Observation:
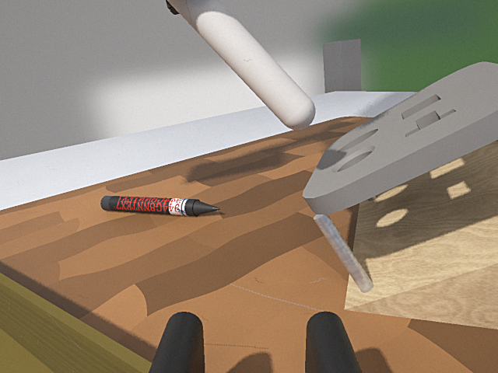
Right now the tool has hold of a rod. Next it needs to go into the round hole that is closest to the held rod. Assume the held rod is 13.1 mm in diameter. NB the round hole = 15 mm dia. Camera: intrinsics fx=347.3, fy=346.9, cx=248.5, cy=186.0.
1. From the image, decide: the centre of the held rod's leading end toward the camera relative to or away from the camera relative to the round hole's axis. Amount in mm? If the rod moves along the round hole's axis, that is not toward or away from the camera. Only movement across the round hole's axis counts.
Toward, 2.8 mm
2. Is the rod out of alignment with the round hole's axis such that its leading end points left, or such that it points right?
Right
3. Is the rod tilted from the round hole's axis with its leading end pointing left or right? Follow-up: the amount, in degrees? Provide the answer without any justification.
Right, 11 degrees
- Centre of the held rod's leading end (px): (309, 124)
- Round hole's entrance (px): (352, 159)
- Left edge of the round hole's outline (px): (335, 169)
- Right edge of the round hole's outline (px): (370, 148)
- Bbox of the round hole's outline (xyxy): [335, 148, 371, 170]
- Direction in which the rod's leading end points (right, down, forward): [0.69, 0.72, 0.07]
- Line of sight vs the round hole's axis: 77 degrees
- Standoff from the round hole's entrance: 19.9 mm
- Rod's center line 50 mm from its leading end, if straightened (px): (232, 3)
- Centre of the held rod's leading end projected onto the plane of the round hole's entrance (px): (337, 169)
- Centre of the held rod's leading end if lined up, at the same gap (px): (324, 114)
